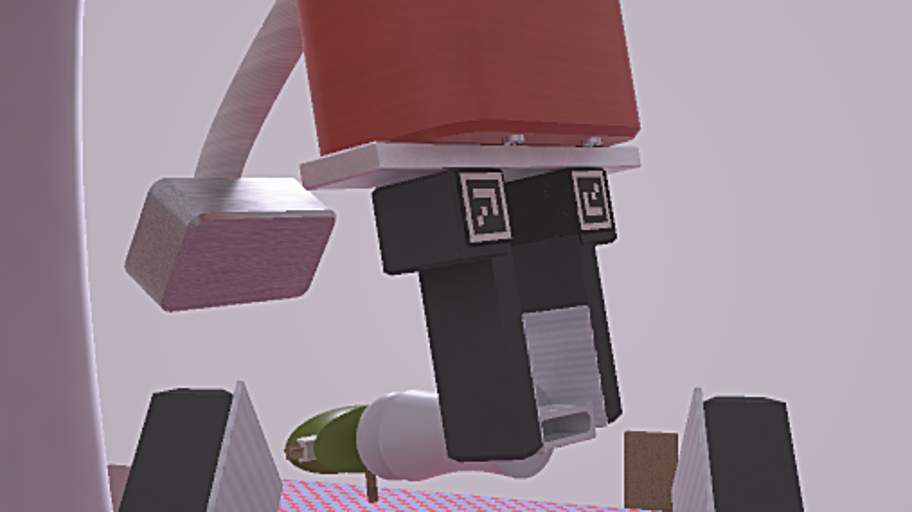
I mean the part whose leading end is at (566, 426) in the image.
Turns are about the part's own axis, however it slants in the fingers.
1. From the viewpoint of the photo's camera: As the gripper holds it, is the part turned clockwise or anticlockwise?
Clockwise
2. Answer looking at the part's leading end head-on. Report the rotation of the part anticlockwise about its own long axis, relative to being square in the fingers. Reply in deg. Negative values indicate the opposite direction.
-4.8
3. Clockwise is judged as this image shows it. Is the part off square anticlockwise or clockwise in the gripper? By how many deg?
Clockwise, 4.8 degrees
